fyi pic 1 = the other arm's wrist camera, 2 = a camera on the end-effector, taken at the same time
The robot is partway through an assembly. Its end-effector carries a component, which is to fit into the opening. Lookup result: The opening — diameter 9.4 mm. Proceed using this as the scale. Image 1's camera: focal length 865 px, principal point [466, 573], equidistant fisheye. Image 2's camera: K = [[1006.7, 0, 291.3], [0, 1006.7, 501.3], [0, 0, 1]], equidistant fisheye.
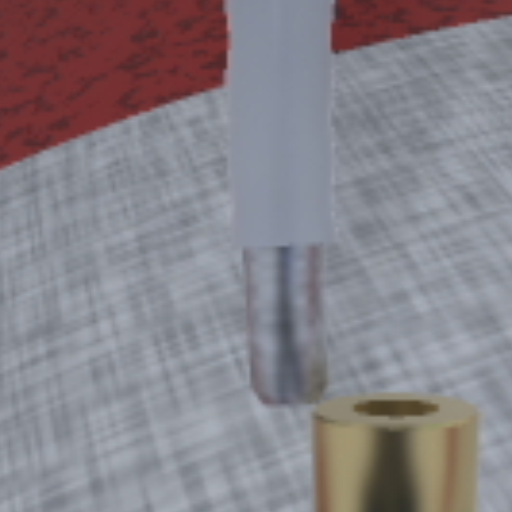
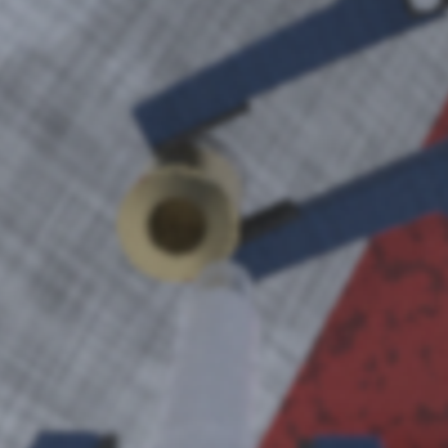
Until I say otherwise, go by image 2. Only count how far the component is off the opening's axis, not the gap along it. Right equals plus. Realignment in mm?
-9 mm
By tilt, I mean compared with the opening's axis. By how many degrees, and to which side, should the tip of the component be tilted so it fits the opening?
2° to the right
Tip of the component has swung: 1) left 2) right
1
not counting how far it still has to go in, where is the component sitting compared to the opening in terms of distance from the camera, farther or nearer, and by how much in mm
farther, 6 mm
